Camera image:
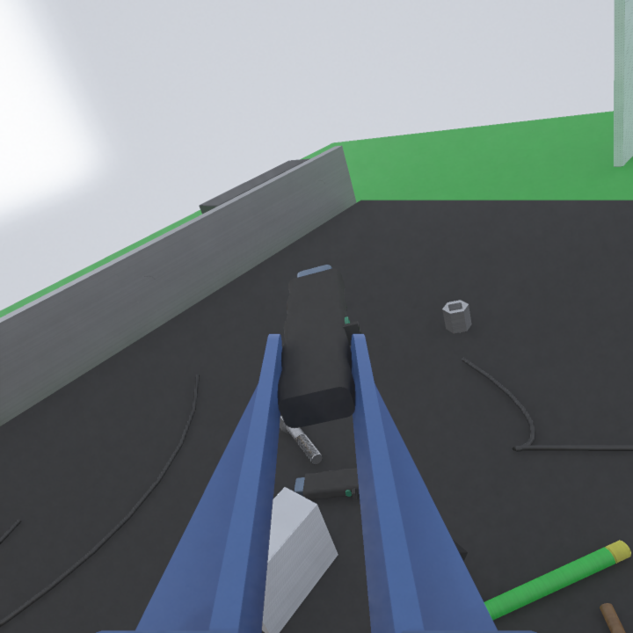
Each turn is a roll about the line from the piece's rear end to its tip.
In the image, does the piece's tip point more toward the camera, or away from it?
Away

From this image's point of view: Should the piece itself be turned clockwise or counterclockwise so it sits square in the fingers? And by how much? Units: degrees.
Clockwise, 16.1°

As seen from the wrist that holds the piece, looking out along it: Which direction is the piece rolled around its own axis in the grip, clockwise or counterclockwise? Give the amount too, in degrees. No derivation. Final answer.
Counterclockwise, 16.1°

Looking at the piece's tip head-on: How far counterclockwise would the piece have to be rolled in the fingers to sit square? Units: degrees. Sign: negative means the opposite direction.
+16.1
